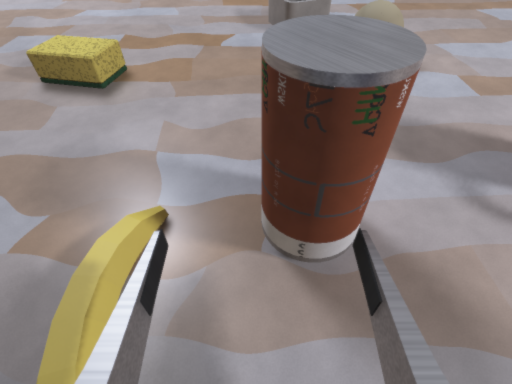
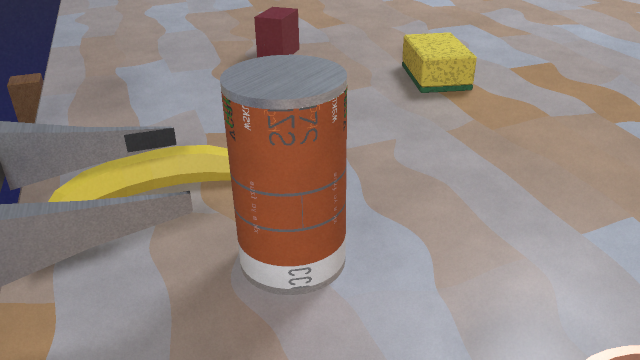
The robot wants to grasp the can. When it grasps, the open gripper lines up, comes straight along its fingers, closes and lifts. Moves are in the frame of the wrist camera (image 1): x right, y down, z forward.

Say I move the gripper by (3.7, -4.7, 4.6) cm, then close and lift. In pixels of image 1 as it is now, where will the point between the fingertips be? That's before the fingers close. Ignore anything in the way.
(322, 144)

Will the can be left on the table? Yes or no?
No

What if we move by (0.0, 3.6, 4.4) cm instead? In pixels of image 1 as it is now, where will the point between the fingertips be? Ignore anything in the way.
(259, 287)

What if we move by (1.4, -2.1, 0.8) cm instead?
(290, 189)

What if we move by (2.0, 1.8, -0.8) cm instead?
(310, 283)

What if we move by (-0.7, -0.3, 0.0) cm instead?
(244, 230)

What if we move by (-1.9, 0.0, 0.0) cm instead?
(216, 237)

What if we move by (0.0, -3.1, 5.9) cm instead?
(258, 174)

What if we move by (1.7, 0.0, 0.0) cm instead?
(300, 237)
